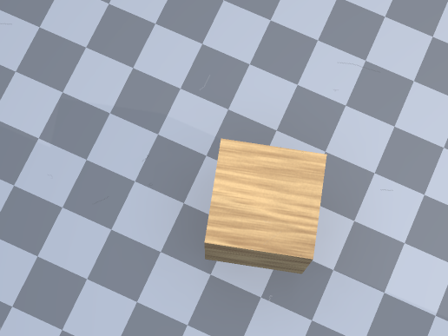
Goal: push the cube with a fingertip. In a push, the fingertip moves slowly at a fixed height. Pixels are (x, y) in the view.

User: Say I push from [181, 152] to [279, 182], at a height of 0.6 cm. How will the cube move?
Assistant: It slides, and turns clockwise by about 50° (seen from above).
